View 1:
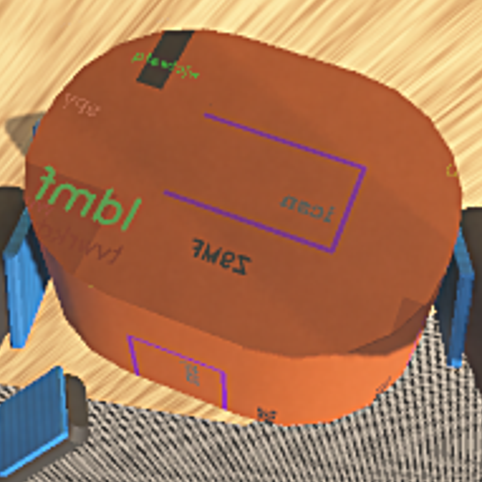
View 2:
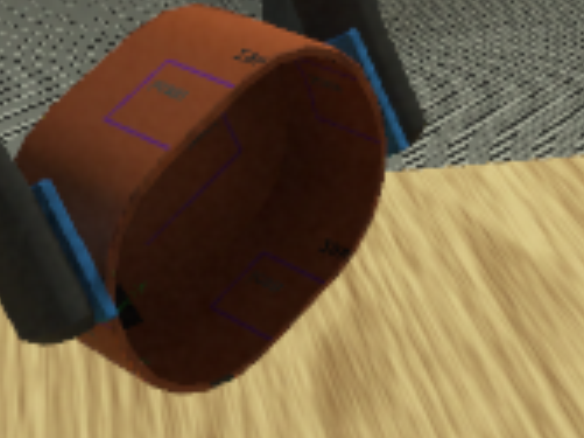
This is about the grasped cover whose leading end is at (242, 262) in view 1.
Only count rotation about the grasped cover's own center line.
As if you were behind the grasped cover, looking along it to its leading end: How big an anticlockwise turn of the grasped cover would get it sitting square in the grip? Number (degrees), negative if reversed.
19
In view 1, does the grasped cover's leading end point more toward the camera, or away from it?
away
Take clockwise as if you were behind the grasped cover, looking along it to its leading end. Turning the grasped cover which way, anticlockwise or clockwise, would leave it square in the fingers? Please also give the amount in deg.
anticlockwise, 19°
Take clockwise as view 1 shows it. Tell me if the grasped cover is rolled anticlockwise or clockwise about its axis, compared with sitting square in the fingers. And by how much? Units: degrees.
clockwise, 19°
